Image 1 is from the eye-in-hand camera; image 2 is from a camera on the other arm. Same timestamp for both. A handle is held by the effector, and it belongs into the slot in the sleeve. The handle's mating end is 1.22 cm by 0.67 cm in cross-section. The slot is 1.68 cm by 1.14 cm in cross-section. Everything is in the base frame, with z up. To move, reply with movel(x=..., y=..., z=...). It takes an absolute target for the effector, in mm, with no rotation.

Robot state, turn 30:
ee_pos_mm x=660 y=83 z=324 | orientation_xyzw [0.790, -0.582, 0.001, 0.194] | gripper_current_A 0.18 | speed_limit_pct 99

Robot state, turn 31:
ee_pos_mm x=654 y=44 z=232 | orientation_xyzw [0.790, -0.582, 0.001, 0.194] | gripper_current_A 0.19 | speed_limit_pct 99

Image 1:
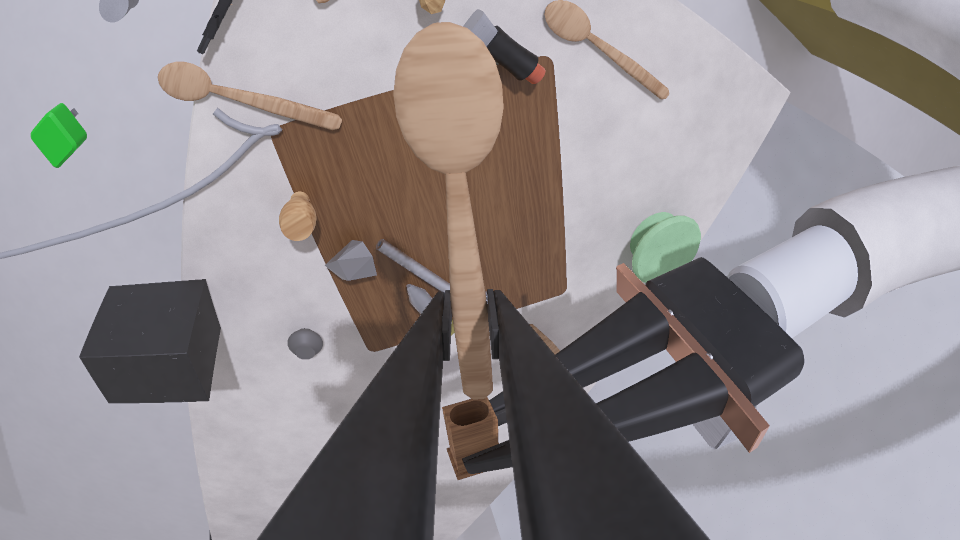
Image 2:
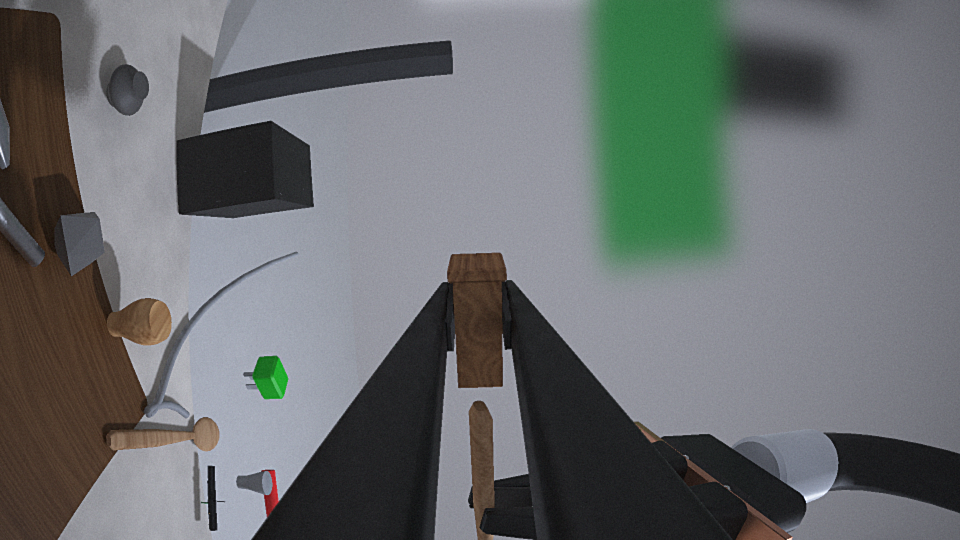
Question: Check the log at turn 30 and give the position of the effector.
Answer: x=660 y=83 z=324
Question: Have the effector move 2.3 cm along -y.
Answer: movel(x=654, y=21, z=232)
